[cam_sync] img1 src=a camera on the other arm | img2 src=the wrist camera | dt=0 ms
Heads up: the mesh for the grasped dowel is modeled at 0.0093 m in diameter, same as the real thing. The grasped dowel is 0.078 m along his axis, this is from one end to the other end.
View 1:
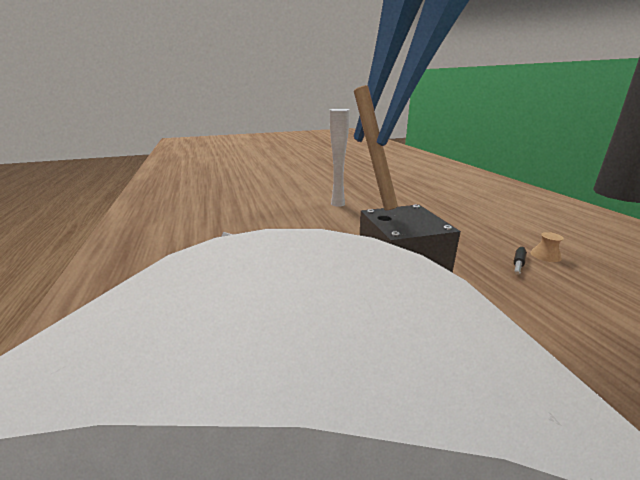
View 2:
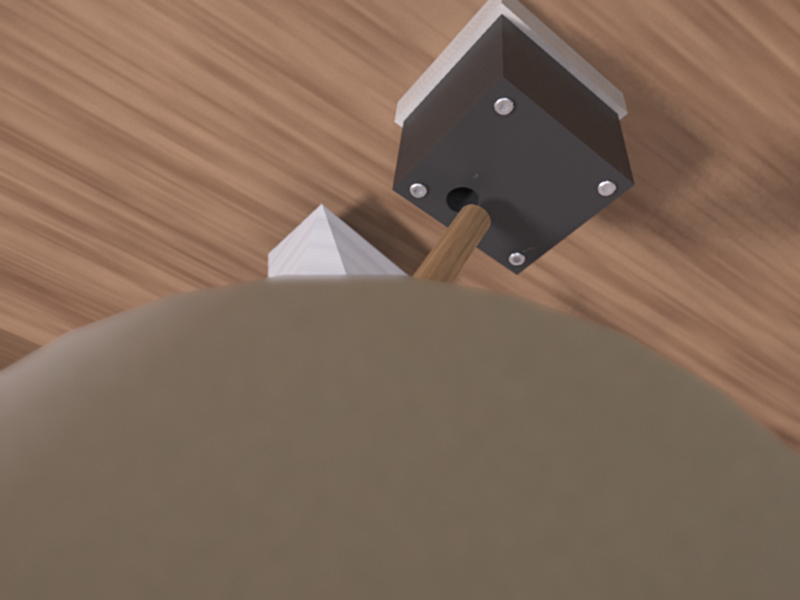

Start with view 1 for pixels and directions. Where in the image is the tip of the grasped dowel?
(391, 208)
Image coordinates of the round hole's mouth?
(384, 218)
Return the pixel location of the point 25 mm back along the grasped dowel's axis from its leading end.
(381, 171)
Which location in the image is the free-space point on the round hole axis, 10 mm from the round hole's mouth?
(385, 204)
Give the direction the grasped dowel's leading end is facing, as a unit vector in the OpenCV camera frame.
[0.29, 0.94, 0.19]
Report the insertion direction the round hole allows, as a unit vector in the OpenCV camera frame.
[0.01, 0.90, 0.44]
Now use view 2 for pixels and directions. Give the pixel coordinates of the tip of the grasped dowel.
(476, 217)
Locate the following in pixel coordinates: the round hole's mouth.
(462, 201)
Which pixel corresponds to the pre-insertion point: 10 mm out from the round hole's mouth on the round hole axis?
(461, 222)
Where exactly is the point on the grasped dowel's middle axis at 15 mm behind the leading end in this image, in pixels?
(455, 247)
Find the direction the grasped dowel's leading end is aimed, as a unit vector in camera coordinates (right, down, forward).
[0.45, -0.62, 0.65]
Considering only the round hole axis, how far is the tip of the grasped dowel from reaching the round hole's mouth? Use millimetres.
7.6 mm
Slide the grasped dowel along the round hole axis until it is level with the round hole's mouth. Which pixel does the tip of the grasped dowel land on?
(476, 201)
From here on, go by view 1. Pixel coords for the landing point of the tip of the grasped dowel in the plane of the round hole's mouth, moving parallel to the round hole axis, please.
(390, 219)
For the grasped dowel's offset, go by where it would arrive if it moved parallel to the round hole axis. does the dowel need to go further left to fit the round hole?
yes
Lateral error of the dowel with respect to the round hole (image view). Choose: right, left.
Right
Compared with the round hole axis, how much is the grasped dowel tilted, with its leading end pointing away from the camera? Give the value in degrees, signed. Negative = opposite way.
-10.6
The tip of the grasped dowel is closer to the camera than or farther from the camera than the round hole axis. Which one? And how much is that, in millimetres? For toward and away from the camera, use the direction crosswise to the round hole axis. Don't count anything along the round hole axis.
1.5 mm closer
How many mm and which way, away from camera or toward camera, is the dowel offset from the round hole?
1.5 mm toward the camera.
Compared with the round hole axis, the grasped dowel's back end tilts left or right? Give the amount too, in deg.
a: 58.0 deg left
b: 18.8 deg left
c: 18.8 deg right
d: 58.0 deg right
b
